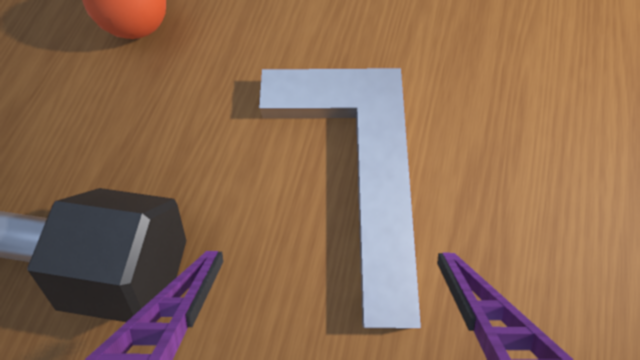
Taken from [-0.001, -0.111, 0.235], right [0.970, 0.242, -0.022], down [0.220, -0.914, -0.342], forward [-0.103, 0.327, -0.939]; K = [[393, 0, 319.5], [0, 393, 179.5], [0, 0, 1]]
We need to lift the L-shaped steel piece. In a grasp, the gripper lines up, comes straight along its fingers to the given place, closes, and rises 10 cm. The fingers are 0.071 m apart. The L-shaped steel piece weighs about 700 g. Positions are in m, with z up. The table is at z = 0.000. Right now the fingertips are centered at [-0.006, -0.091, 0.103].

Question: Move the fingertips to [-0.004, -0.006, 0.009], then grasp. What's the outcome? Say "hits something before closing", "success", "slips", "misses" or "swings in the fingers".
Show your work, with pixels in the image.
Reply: Open fingertips: [308, 150] and [421, 150]
Their height above the table: 0.009 m
Way in: clear.
The fingers overlap it by 0.008 m from their tips.
Width at the pads: 0.029 m
Once gripped, the pads press on it head-on.
Weight: about 700 g
Center of mass: [361, 158]
The pads can hold that.
Answer: success

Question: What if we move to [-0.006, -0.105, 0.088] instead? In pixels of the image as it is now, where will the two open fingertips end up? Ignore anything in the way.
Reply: [221, 300] and [420, 303]

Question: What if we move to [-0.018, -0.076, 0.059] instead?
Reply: [233, 234] and [390, 235]

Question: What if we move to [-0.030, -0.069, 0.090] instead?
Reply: [189, 192] and [372, 193]
